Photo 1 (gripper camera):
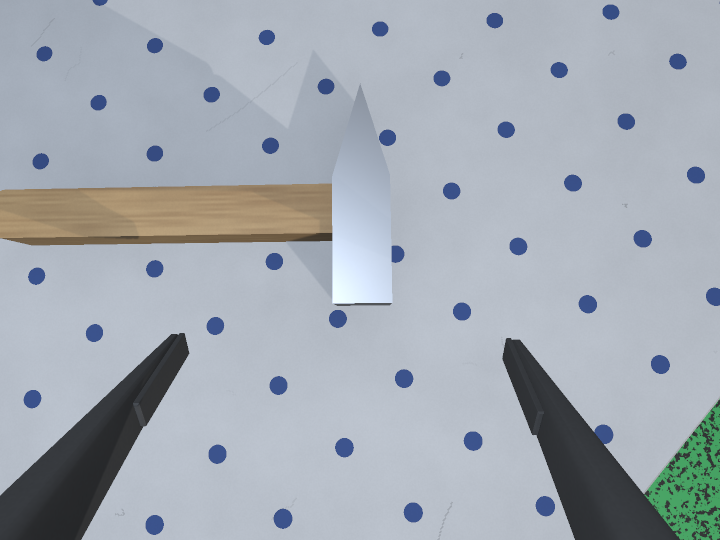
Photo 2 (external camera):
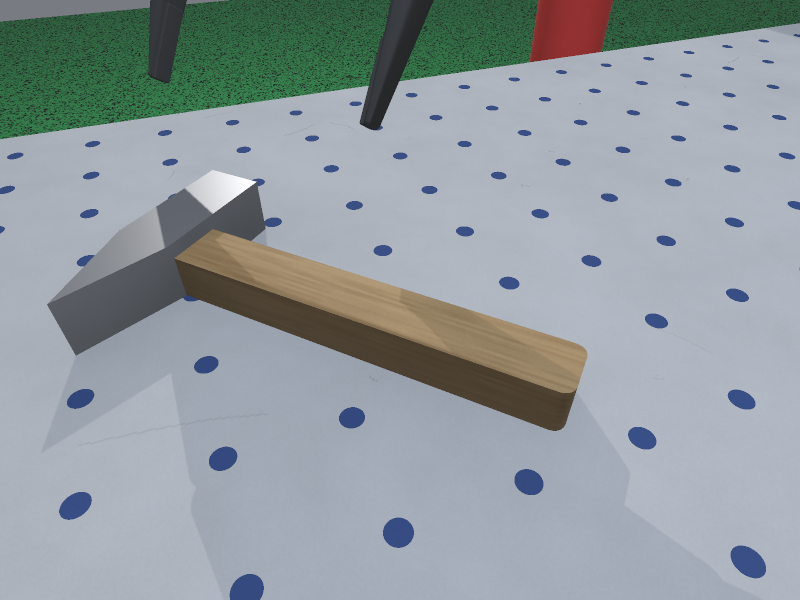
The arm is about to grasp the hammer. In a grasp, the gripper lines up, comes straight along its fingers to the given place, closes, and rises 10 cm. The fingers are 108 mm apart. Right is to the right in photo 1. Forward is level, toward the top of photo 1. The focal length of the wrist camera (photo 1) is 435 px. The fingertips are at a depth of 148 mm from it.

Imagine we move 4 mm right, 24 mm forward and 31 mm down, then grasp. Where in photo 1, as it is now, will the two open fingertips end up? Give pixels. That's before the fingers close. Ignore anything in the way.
(231, 283) and (489, 286)

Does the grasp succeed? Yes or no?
Yes

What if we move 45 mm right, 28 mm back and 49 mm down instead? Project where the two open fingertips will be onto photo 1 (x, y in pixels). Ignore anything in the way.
(331, 402) and (576, 407)

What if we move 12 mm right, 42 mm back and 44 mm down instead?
(253, 435) and (504, 441)
